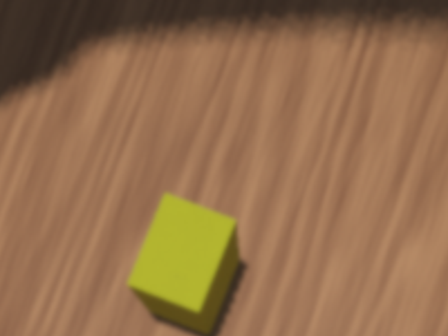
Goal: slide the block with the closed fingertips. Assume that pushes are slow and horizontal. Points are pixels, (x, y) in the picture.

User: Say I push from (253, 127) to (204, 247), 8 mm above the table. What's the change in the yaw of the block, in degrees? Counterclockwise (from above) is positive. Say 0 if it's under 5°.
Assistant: 0
